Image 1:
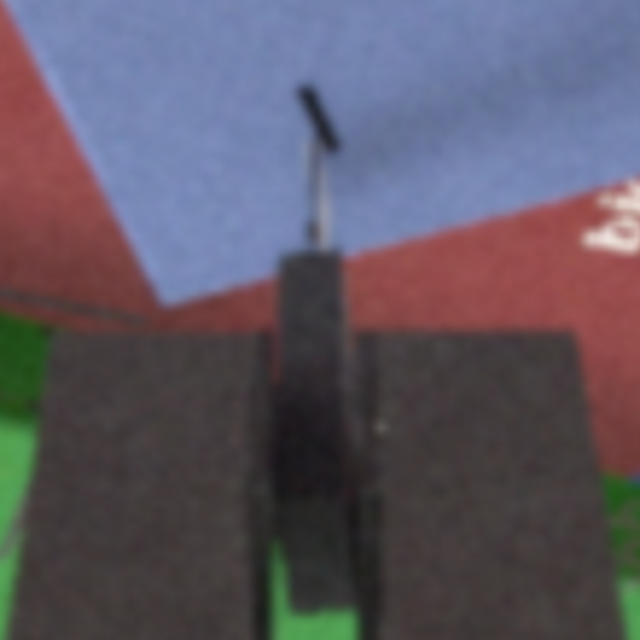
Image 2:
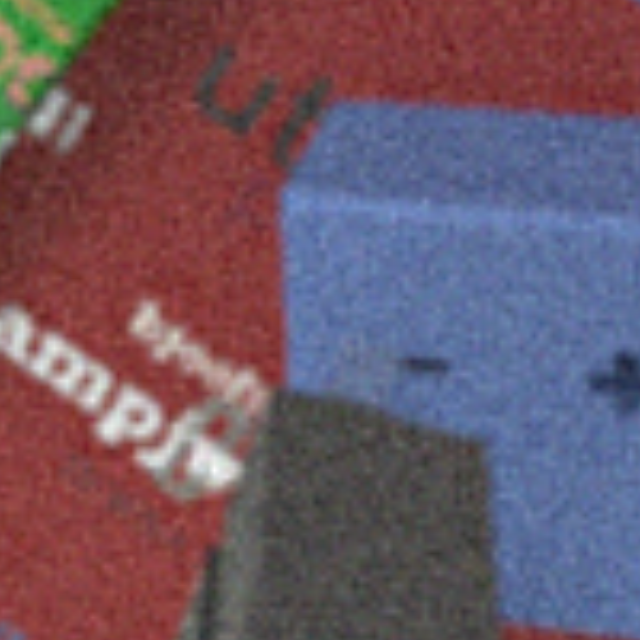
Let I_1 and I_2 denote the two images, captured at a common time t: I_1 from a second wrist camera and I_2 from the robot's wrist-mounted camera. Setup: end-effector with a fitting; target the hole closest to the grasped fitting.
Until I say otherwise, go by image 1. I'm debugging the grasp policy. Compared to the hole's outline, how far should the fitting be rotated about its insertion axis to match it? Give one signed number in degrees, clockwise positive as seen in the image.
-15°

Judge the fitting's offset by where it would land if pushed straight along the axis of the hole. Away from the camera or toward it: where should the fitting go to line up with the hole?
Toward it

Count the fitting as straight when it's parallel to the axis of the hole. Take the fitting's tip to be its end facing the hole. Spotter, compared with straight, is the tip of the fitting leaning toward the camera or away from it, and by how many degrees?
Away from the camera, 3°
